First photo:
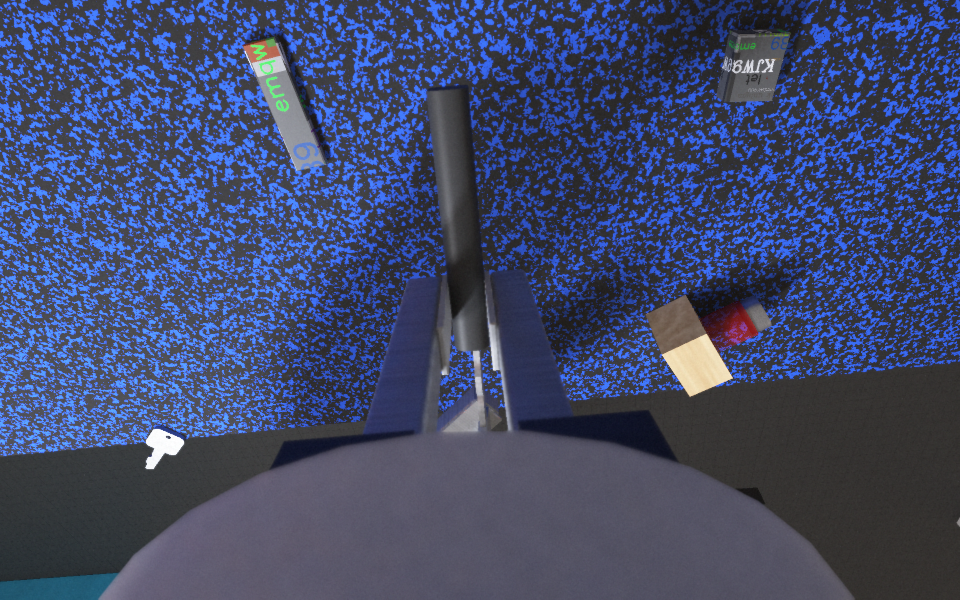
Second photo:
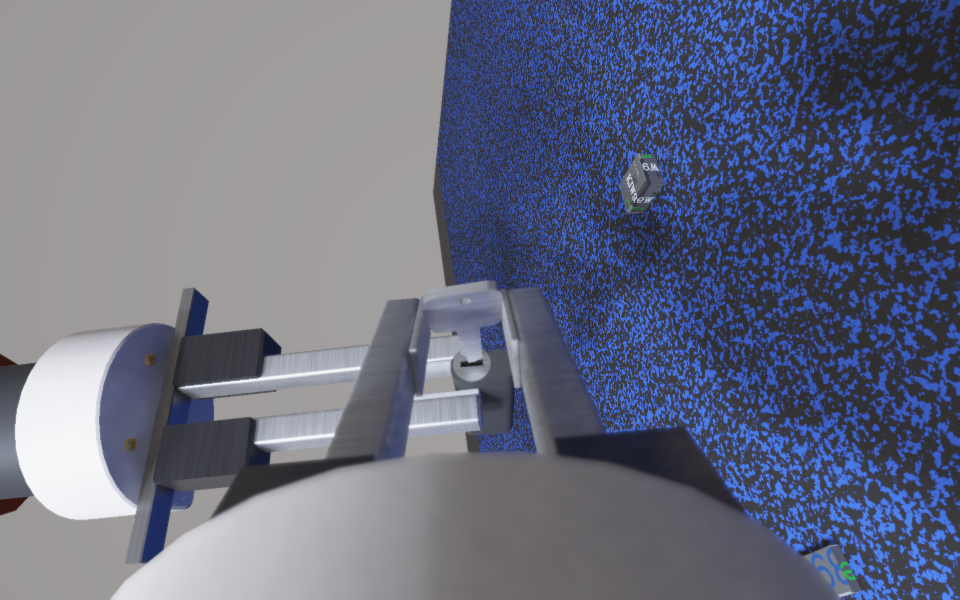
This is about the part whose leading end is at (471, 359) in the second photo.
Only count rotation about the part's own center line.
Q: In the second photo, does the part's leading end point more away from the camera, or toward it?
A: Away

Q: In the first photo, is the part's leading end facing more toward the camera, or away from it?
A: Toward
